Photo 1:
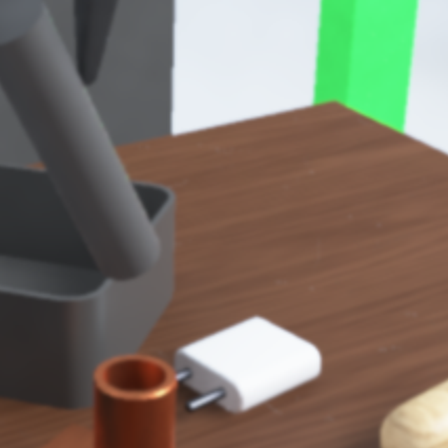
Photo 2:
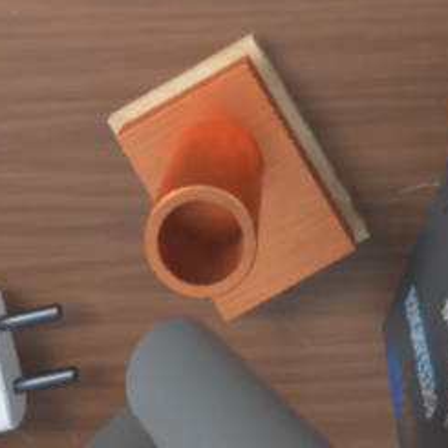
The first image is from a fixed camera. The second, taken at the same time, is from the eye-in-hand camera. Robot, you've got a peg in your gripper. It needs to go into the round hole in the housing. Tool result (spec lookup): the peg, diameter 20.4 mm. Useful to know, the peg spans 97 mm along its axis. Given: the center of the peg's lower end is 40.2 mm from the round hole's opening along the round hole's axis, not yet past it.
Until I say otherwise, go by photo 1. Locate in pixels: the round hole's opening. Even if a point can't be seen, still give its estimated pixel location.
(134, 375)

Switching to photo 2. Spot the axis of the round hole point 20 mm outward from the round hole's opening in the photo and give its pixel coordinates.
(191, 288)

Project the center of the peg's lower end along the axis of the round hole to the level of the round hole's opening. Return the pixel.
(198, 267)

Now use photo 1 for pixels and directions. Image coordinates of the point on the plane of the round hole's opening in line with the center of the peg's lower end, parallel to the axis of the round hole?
(128, 366)

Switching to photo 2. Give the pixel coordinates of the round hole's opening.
(200, 242)

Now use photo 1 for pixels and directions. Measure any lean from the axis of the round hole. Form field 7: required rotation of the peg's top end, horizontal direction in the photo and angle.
Right, 19.5°

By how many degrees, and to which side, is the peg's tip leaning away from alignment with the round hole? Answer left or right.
19.5 degrees, right

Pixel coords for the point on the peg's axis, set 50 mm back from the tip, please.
(71, 143)

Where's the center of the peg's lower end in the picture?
(129, 255)

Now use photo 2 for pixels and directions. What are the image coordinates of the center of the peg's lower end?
(176, 372)

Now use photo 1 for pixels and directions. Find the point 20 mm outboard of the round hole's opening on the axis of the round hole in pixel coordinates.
(135, 320)

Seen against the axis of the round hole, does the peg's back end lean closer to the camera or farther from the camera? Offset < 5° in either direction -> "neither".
Closer

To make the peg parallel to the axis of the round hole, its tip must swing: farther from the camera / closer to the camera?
Closer

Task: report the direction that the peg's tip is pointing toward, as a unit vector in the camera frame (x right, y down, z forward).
[0.38, 0.61, 0.69]

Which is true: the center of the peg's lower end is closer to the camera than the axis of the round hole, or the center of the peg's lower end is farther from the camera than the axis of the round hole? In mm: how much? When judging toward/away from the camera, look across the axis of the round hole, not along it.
Farther, 5.4 mm

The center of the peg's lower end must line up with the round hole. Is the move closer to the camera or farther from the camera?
Closer

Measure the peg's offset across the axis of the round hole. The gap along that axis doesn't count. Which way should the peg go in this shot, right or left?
It should go right.

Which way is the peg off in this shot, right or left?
It's off to the left.
